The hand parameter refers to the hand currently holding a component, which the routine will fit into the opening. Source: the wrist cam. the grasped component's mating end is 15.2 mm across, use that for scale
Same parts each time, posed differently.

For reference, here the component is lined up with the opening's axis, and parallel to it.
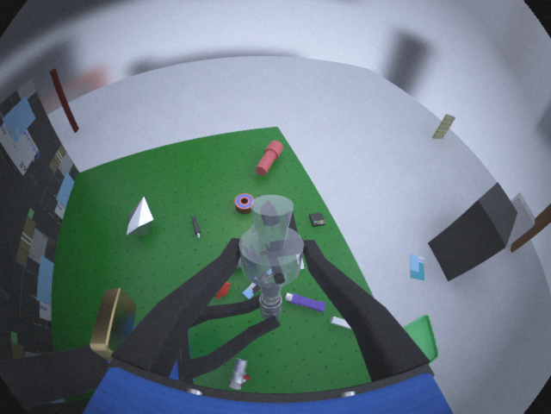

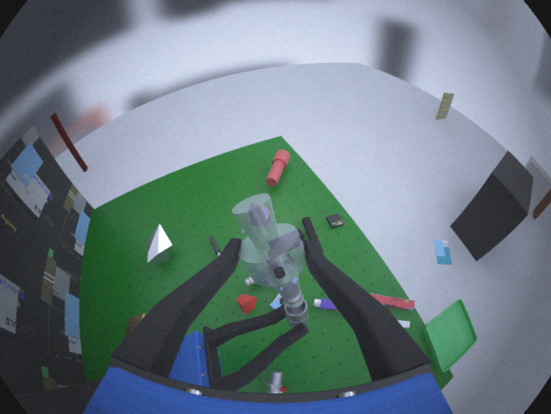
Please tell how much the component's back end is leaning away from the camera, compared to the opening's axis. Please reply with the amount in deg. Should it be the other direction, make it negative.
4

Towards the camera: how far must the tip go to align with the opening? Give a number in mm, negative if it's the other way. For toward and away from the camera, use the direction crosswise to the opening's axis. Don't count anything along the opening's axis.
2

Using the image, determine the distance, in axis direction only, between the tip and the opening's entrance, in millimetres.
5

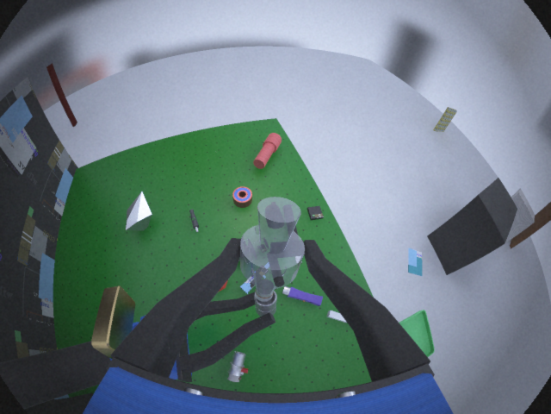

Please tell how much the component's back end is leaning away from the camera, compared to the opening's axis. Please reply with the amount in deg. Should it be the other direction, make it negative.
-2

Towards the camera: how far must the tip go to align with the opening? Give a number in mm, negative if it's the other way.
1

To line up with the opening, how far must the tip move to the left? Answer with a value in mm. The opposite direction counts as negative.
-2

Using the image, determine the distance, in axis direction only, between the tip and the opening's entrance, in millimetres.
1

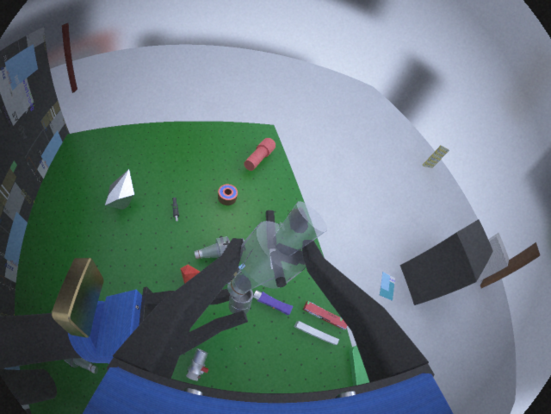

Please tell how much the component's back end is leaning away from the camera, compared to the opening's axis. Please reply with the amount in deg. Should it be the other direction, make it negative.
0

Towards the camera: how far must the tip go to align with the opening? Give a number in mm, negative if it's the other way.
0

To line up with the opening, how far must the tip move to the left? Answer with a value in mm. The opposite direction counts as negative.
-6

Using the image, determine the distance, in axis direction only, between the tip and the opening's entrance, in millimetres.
3

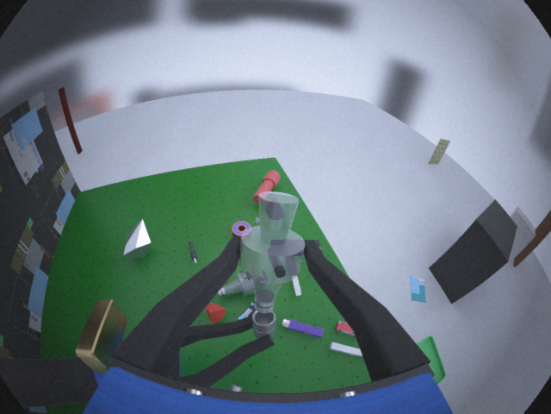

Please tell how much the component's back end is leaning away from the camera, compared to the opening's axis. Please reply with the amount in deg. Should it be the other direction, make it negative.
2

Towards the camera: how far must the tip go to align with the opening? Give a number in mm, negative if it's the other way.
2

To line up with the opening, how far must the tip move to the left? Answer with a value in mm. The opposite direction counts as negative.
0

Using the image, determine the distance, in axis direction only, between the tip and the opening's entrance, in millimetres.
10

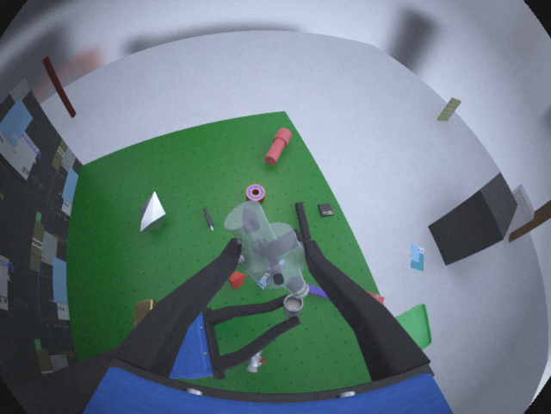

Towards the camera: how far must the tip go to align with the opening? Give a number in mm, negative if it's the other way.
-3

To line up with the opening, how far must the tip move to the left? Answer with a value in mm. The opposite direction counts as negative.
4

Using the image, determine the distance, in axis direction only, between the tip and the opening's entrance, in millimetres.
32

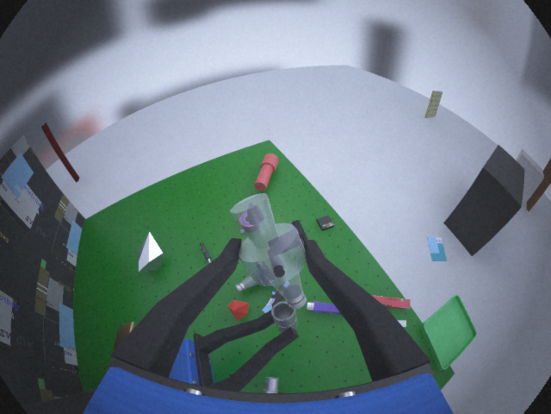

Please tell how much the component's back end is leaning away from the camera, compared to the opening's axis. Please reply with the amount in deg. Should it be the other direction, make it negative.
6

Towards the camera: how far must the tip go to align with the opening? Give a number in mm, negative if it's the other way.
3

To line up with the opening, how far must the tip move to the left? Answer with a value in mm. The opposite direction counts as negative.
13

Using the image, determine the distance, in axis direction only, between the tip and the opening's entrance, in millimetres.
3

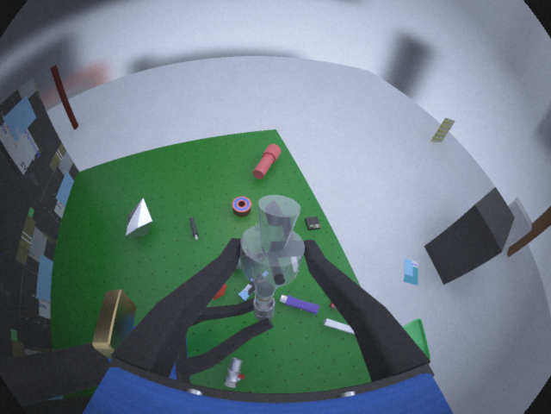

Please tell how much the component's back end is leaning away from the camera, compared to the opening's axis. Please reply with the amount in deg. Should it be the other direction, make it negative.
0

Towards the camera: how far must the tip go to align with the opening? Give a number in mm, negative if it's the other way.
-3

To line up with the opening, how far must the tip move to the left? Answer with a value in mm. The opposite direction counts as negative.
0

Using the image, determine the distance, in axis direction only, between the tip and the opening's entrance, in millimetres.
11
